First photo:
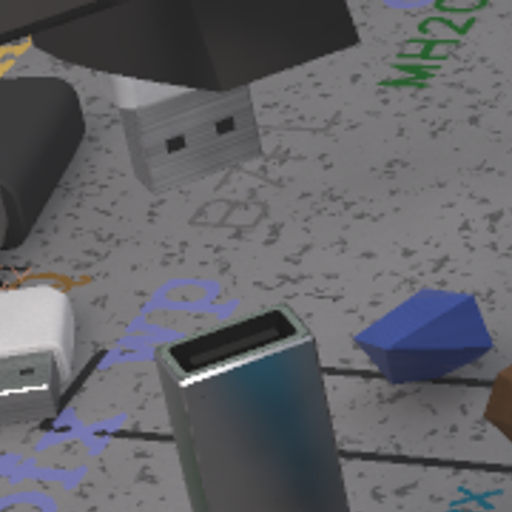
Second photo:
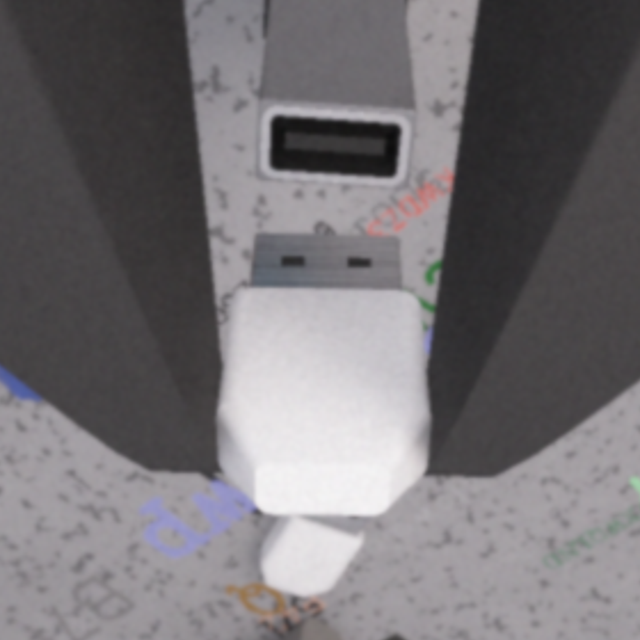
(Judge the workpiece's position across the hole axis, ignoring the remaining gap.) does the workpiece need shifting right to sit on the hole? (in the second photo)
yes
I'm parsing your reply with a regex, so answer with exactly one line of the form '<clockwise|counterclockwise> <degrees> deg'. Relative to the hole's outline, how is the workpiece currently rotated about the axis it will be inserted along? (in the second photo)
counterclockwise 3 deg
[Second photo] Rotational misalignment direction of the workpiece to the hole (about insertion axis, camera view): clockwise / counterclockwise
counterclockwise
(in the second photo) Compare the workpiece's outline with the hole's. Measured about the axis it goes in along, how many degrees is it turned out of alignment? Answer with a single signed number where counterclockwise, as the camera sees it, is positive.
+3 degrees
